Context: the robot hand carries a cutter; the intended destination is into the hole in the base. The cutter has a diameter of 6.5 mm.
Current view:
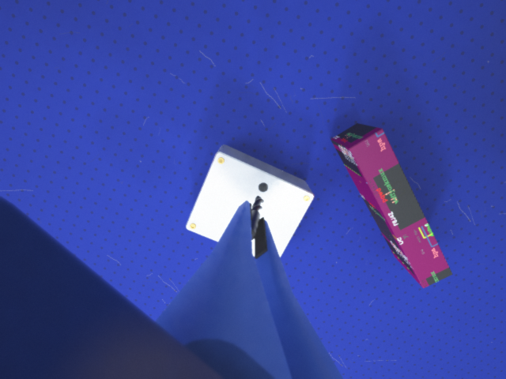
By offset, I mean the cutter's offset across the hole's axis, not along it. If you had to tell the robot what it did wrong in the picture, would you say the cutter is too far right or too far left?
I'd say it's too far left.
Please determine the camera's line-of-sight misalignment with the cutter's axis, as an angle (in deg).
15°
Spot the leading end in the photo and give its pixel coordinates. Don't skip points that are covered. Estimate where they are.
[259, 199]
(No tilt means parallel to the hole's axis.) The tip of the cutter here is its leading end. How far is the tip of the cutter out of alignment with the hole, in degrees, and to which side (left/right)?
5 degrees, right
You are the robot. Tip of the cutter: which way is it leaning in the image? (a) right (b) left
a
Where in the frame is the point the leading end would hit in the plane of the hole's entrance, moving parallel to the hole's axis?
[259, 190]
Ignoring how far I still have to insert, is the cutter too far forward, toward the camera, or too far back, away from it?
It's too far back.
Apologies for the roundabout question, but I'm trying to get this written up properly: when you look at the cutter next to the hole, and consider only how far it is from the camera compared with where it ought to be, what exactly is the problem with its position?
It's too far from the camera
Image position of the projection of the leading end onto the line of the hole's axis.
[264, 195]
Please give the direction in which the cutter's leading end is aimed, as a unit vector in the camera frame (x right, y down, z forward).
[0.10, -0.22, 0.97]
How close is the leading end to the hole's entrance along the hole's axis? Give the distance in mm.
Can't tell exactly from this far: about 10 to 32 mm. A closer look would settle it.
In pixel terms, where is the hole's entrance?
[263, 187]
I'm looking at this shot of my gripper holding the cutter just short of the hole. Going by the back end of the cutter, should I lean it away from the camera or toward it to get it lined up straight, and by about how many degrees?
Away from the camera, 6°
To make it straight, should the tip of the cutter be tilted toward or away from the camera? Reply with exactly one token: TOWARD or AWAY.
TOWARD
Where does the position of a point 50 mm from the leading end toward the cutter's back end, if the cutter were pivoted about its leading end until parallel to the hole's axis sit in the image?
[262, 231]
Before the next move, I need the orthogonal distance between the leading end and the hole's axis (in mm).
4 mm
